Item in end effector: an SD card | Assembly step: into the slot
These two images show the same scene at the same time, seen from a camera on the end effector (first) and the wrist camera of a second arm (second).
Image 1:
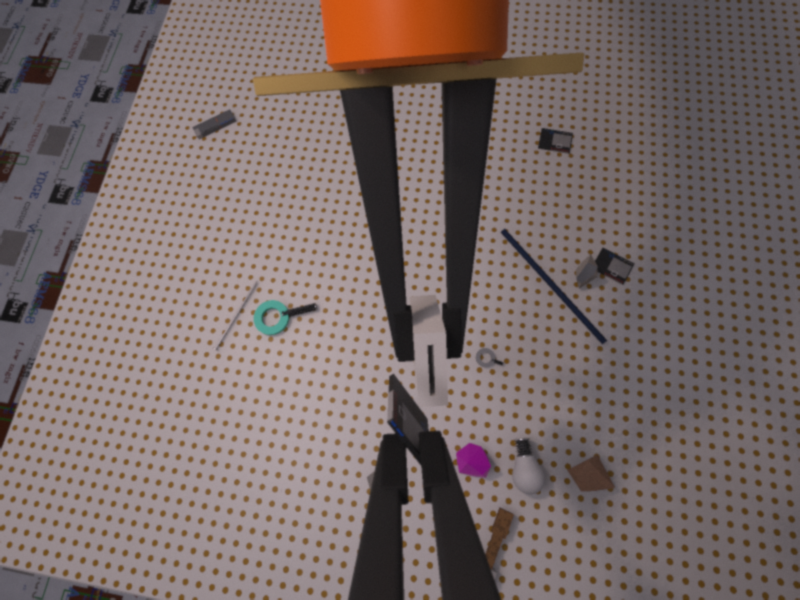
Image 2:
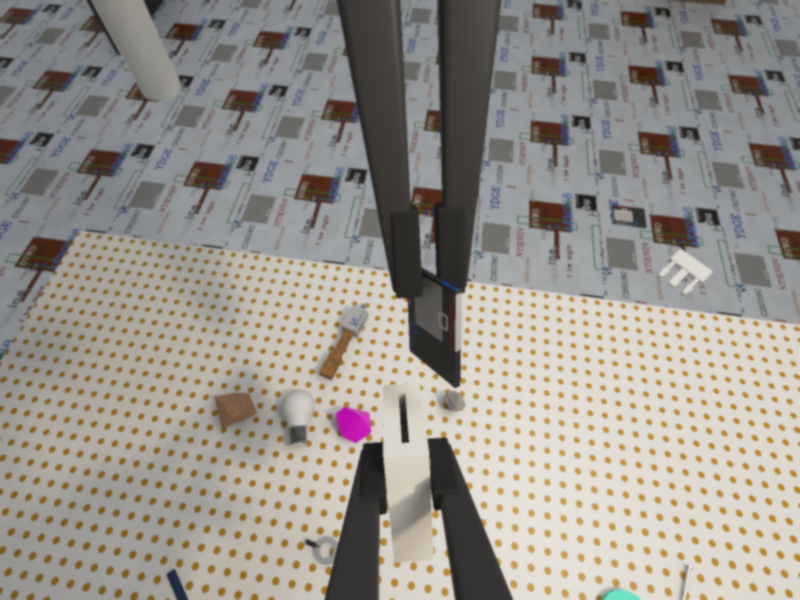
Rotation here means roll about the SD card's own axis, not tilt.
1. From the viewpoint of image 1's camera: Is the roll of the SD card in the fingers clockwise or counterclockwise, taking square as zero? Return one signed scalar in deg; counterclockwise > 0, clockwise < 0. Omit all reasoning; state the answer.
30
